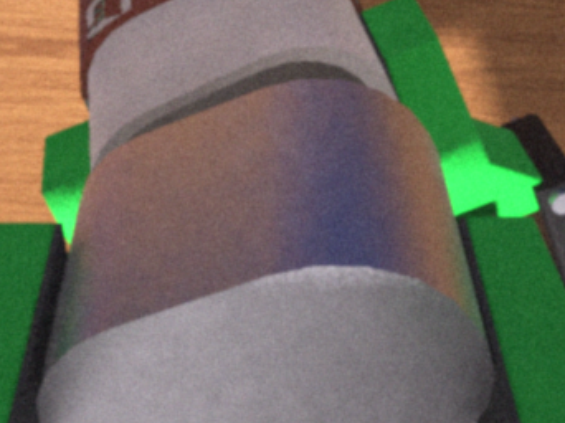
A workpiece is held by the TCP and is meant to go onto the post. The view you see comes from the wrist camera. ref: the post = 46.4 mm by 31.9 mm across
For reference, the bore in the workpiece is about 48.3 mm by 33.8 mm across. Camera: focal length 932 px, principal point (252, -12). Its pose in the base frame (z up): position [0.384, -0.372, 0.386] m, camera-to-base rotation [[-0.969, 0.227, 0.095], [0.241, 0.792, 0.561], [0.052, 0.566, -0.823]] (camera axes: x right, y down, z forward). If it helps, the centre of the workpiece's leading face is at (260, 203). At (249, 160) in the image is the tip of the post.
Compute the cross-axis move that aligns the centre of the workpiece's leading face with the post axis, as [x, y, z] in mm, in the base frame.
[0.0, -0.7, 0.0]
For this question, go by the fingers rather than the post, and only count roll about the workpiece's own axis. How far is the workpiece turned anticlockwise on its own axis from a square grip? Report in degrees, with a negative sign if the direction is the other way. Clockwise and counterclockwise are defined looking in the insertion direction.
25
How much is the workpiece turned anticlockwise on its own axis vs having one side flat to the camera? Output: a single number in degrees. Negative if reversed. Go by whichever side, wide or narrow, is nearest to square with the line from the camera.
25
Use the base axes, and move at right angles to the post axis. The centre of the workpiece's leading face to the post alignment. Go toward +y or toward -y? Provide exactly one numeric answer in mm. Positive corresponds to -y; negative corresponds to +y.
1
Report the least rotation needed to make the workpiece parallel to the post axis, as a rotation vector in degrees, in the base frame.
[-2, -9, 0]
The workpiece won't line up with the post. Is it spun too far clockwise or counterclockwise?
It's spun 2° too far counterclockwise.
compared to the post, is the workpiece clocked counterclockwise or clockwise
counterclockwise
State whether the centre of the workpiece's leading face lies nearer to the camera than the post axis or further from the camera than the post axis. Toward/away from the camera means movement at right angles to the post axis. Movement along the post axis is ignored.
further
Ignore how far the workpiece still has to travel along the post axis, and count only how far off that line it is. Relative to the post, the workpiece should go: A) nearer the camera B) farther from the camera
A
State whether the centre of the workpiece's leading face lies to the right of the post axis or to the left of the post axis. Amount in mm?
0 mm
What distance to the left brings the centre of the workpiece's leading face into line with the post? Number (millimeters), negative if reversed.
0
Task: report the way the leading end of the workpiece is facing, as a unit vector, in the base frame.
[-0.04, 0.06, -1.00]
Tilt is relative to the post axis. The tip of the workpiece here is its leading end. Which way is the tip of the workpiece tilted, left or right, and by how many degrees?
Right, 9 degrees
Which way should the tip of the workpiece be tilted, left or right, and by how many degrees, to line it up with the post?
Left, 9 degrees
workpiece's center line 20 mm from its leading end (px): (261, 323)
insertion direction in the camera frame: [-0.16, -0.51, 0.84]
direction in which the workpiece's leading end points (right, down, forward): [0.00, -0.52, 0.85]
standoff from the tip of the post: 8 mm
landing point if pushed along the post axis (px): (250, 164)
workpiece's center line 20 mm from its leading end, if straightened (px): (288, 320)
